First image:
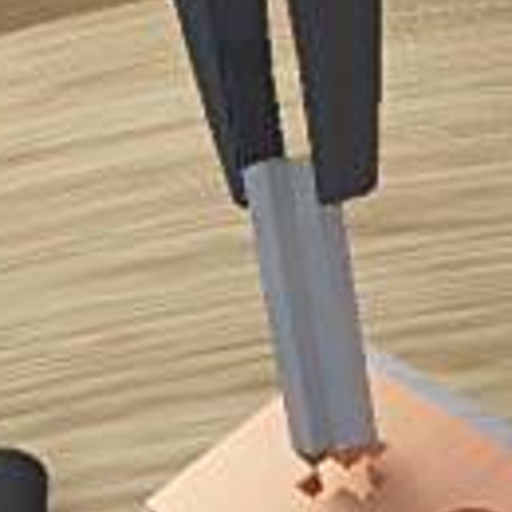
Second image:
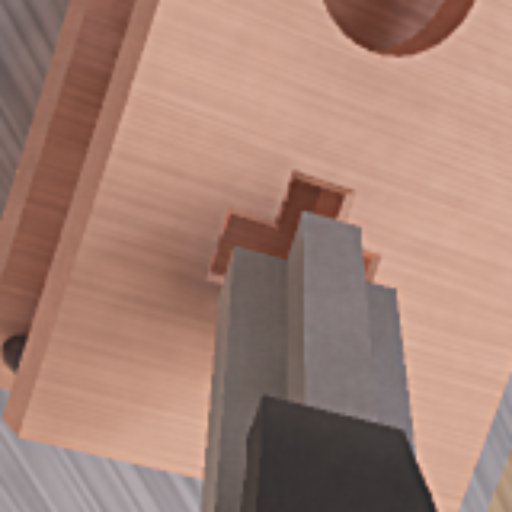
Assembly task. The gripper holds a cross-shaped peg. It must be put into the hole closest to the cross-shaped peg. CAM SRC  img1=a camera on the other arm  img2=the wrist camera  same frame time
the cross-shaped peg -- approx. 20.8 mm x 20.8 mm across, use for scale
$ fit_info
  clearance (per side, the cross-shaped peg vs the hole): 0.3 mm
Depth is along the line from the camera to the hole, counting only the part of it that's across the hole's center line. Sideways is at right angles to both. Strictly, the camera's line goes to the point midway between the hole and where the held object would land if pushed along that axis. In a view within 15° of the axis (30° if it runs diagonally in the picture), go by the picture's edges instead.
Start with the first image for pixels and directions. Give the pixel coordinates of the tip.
[334, 439]
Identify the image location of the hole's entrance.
[341, 465]
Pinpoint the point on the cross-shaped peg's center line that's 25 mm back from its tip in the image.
[317, 335]
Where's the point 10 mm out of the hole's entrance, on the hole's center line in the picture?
[334, 436]
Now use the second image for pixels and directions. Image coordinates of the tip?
[307, 290]
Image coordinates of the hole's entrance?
[295, 266]
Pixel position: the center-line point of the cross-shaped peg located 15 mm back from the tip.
[308, 348]
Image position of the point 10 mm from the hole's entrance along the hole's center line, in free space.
[328, 284]
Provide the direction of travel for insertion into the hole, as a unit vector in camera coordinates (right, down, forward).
[-0.41, -0.31, 0.86]
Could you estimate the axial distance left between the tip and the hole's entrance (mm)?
7
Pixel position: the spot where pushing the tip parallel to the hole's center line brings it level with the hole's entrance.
[284, 277]
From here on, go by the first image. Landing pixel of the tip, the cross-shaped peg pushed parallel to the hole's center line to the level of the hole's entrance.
[339, 459]
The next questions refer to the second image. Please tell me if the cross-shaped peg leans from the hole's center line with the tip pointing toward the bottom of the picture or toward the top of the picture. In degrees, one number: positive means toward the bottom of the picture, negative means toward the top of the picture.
-23
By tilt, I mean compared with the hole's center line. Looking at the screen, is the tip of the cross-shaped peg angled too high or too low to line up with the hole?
Too high
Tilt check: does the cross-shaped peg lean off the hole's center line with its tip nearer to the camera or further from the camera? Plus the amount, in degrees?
15 degrees further
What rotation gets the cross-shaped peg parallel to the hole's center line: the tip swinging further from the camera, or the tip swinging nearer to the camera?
Nearer
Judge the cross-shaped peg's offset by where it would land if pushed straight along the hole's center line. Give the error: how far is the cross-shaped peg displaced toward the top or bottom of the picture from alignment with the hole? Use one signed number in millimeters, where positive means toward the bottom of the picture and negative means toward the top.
+2 mm
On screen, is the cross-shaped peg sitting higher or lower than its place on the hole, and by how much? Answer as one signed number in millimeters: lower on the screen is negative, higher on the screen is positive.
-2 mm
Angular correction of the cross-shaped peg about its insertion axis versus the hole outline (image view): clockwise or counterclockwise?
clockwise
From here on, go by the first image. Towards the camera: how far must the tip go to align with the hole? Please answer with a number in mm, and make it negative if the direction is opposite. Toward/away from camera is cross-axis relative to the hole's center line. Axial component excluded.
2
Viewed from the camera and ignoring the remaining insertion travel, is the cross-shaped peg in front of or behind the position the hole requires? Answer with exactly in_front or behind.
behind
